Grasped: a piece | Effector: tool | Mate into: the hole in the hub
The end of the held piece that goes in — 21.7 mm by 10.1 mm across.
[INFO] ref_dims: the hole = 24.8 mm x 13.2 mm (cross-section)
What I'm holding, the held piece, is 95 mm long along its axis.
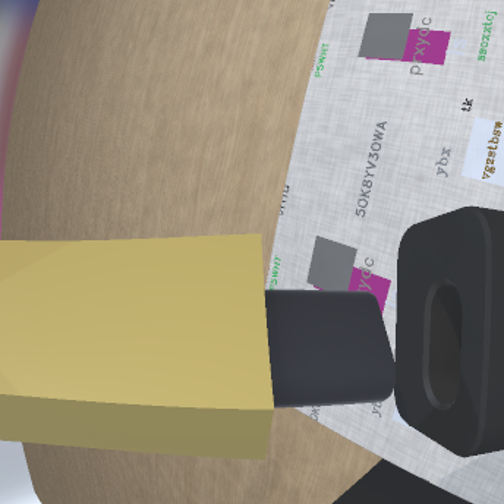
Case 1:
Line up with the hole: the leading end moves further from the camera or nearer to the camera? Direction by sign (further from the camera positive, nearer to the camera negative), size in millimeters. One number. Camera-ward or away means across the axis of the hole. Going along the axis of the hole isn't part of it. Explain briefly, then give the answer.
Leading end at [377, 344], hole at [440, 344]
Gap along the axis ≈ 15.0 mm
Pushed straight in, it lands at [450, 342]
Its miss has a component of 9.3 px nearer to the camera
Scale that way ≈ 2.57 px/mm
Offset = 9.3 / 2.57 = 3.6 mm
Answer: 3.6

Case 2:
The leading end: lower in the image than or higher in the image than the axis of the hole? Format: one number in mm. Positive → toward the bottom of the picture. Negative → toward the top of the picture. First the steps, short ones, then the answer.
Leading end at [377, 344], hole at [440, 344]
Gap along the axis ≈ 15.0 mm
Pushed straight in, it lands at [450, 342]
Its miss has a component of 2.1 px toward the top of the picture
Scale that way ≈ 5.09 px/mm
Offset = 2.1 / 5.09 = 0.4 mm
Answer: -0.4

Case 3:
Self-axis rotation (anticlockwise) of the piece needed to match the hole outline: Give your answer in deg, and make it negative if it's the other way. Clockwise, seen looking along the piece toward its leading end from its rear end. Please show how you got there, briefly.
Across its leading end, its midline runs from [366, 300] to [390, 394]
Matched to the hole, that would run from [378, 287] to [376, 399]
So it's rolled about 40° anticlockwise
Answer: -40

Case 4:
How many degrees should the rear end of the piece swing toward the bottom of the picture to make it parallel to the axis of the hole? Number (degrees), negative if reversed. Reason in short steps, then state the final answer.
Leading end at [377, 344]
50 mm back along its center line: [89, 343]
If it were straight, that would be at [88, 340]
The difference has a component of 3.0 px toward the bottom of the picture
At about 6.09 px/mm, that's 3.0 / 6.09 = 0.5 mm
Its rear end leans asin(0.5 / 50) = 1° that way, so its leading end points toward the top of the picture
Answer: -1

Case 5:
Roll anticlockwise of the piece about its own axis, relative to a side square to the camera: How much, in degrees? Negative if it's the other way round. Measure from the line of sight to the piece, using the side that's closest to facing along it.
33
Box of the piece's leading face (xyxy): [362, 293, 395, 398]
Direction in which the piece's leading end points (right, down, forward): [0.95, 0.02, 0.30]
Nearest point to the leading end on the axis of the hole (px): [370, 346]
